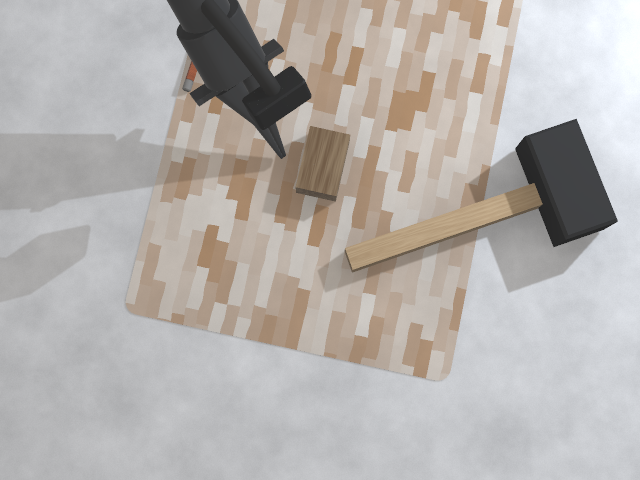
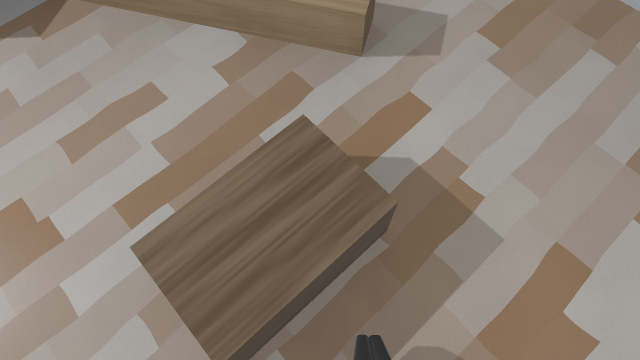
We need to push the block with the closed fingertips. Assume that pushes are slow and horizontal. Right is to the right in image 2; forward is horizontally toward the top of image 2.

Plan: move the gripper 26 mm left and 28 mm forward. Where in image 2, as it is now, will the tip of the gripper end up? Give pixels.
[278, 248]

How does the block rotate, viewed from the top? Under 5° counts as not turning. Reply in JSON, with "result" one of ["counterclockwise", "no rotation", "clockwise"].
{"result": "no rotation"}
